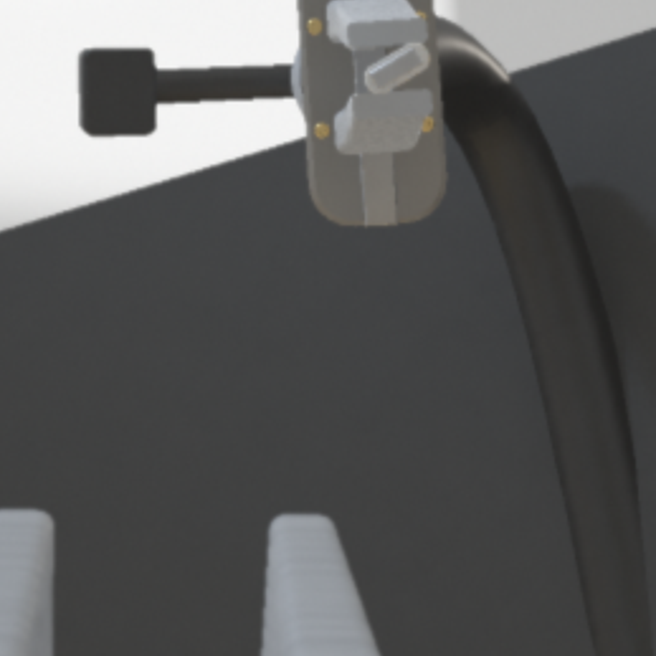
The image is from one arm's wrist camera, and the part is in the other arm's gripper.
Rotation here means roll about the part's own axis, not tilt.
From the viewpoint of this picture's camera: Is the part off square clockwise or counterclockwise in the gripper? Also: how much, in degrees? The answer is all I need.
27 degrees counterclockwise
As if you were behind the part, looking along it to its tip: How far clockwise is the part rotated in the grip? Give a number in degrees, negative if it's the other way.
27
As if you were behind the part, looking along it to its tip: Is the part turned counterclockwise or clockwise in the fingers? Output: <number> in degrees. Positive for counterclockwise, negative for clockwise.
-27
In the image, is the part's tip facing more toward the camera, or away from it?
Toward
